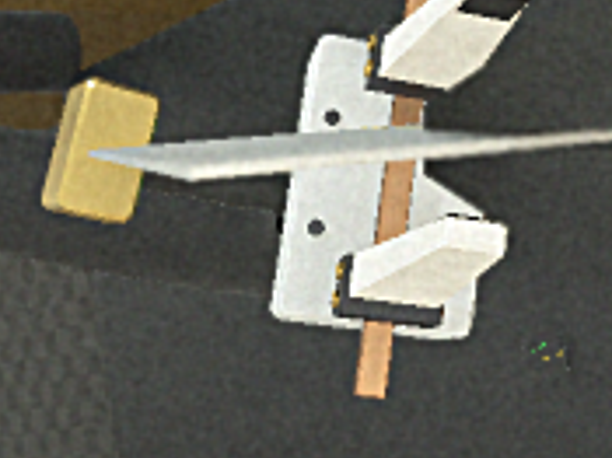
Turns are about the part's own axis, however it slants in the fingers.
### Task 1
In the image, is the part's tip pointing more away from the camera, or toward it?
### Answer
away

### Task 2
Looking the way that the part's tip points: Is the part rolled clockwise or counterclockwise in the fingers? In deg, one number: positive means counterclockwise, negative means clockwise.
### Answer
5

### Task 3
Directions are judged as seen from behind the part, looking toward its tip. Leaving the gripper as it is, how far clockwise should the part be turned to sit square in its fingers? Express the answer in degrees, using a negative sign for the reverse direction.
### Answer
5
